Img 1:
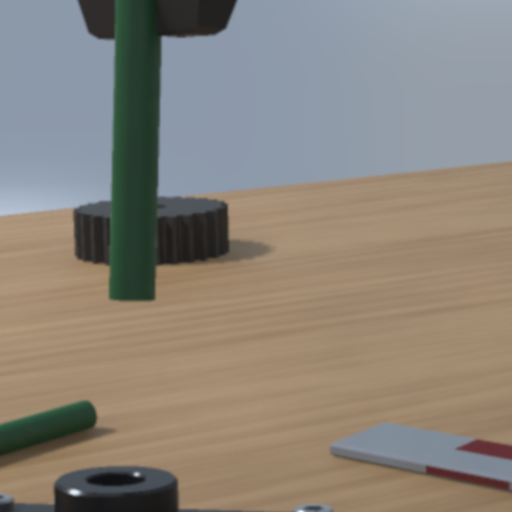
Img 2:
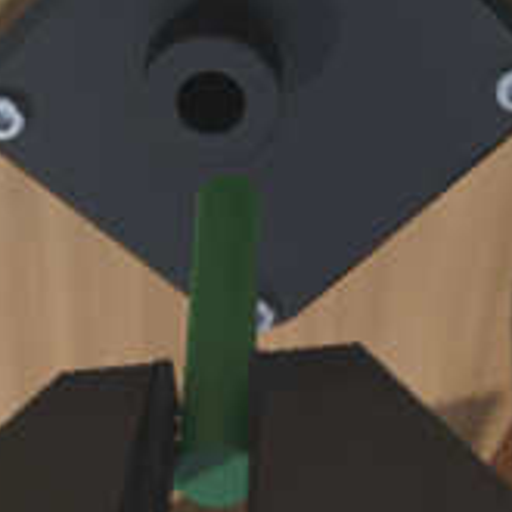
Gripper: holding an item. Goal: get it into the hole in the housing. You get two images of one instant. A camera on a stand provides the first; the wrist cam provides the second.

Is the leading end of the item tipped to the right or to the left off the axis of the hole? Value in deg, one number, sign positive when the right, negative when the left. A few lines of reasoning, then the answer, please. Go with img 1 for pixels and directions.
Leading end at (131, 299)
30 mm back along its center line: (137, 56)
If it were straight, that would be at (127, 56)
The difference has a component of 10.9 px to the right
At about 8.12 px/mm, that's 10.9 / 8.12 = 1.3 mm
Its tail end leans asin(1.3 / 30) = 2° that way, so its leading end points to the left
Answer: -2
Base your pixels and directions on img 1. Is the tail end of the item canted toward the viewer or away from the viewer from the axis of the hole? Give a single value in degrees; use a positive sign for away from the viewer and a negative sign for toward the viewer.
+1
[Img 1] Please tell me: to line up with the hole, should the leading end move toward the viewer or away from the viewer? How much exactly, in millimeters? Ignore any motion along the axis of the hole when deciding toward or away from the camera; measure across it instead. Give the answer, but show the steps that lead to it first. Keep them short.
Img 1: leading end at (131, 299), hole at (116, 478)
Img 2: leading end at (228, 200), hole at (211, 104)
Let g be the gap along the axis, d the offset away from img 1's camera, and s the offset to the right in img 1
s ≈ 2.4 mm
In img 1 it looks 21.9 mm out along the axis: 0.97 g + 0.23 d = 21.9
In img 2 it looks 2.3 mm across the axis (right is positive): -0.91 d + 0.41 s = 2.3
Solving: g = 22.9 mm, d = -1.4 mm
Answer: 1.4 mm away
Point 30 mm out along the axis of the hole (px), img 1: (111, 241)
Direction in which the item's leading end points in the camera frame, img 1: [-0.03, 1.00, 0.04]
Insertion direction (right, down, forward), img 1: [0.02, 1.00, 0.06]
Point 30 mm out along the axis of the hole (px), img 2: (200, 254)
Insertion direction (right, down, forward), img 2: [-0.02, -0.63, 0.78]
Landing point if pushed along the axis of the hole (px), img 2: (233, 92)
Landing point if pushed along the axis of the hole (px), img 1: (135, 480)
